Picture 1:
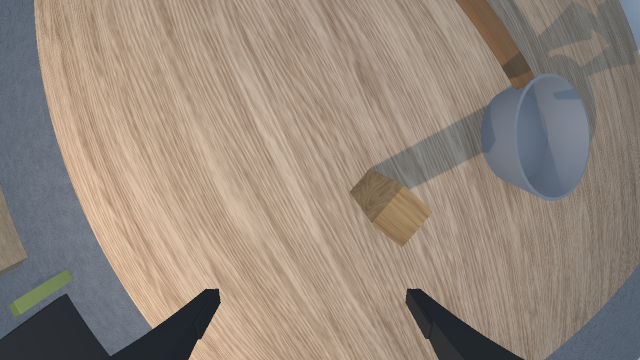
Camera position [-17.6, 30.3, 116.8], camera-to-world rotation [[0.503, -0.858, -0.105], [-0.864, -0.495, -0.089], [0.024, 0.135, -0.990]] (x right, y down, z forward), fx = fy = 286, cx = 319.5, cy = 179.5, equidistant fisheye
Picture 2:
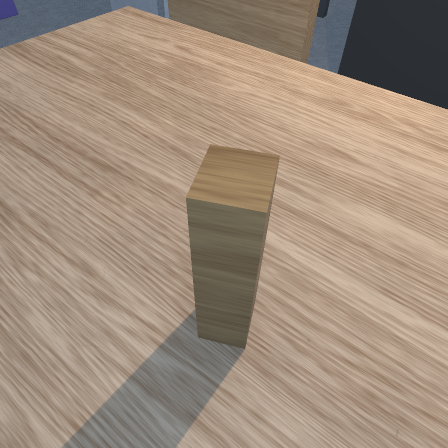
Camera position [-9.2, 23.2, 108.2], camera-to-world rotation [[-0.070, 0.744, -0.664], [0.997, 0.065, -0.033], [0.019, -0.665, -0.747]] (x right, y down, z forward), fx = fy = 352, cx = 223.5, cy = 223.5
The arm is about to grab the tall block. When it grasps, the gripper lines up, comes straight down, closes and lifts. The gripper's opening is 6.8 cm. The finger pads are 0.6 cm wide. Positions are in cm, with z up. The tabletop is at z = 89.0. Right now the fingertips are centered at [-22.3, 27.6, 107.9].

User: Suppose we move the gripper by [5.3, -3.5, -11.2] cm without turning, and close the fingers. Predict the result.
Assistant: It slips out as the fingers close.

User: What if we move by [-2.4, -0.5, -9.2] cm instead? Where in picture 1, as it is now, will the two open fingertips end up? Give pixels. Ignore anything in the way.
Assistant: [252, 257] and [351, 258]
